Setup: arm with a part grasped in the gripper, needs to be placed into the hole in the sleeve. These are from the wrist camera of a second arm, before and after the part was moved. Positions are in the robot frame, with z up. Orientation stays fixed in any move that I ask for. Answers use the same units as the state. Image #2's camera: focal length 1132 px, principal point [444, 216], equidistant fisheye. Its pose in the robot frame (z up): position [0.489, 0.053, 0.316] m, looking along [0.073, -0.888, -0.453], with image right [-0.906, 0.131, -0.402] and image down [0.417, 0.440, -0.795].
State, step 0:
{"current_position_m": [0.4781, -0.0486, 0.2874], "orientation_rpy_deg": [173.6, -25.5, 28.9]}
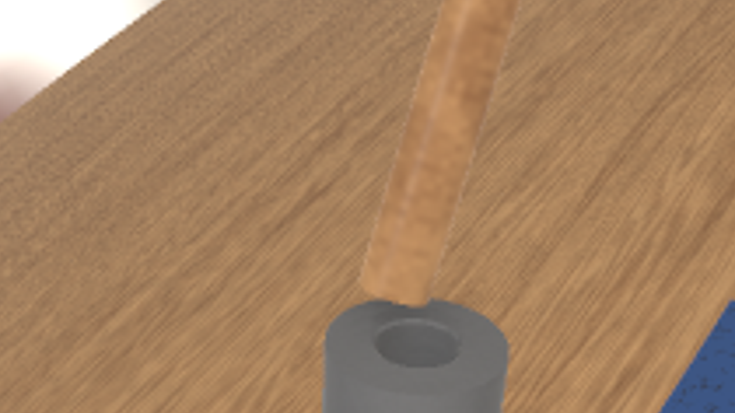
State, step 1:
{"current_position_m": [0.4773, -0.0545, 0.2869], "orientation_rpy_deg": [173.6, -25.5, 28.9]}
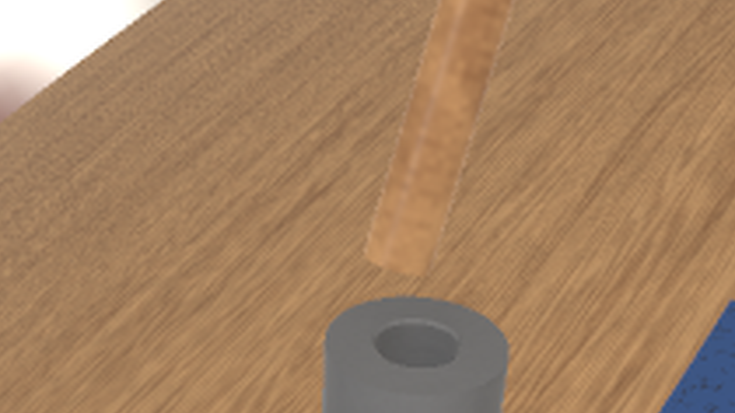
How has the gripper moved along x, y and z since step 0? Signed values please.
[-0.0008, -0.0059, -0.0005]
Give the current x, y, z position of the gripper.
[0.4773, -0.0545, 0.2869]
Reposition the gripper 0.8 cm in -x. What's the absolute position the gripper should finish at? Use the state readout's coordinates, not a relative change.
[0.4693, -0.0545, 0.2869]
